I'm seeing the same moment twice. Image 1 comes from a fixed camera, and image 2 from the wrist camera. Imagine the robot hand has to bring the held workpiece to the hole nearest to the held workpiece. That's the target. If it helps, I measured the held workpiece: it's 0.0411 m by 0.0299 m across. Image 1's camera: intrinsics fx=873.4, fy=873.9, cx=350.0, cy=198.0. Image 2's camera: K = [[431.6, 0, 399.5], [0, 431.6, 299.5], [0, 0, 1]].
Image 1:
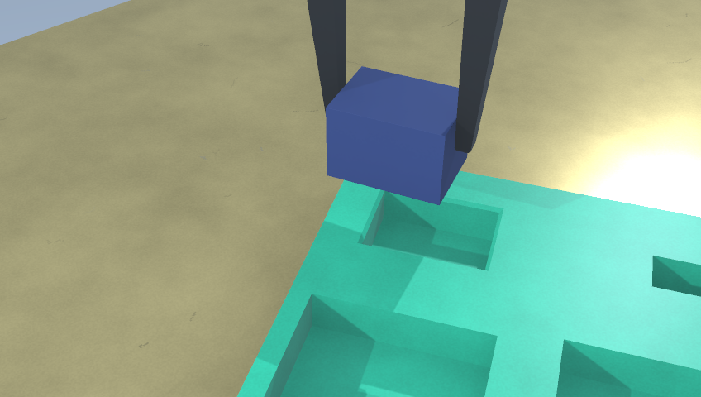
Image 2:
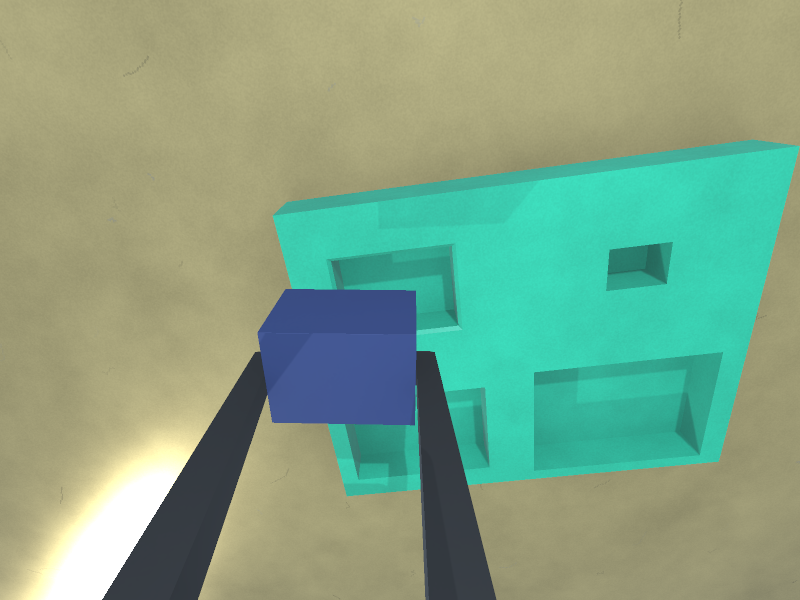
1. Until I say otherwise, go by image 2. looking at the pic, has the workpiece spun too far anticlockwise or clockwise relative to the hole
clockwise

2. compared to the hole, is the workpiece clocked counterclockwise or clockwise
clockwise

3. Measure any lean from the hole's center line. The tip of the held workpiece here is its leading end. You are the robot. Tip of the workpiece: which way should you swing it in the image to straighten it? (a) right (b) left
b

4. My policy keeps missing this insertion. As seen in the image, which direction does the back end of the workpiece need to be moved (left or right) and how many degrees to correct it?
Right, 2 degrees

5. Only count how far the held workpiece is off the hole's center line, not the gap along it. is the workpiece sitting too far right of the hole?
no

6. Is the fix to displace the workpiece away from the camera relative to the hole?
No

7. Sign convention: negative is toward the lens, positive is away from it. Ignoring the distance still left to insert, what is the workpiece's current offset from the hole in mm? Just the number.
3

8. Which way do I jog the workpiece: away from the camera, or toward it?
toward
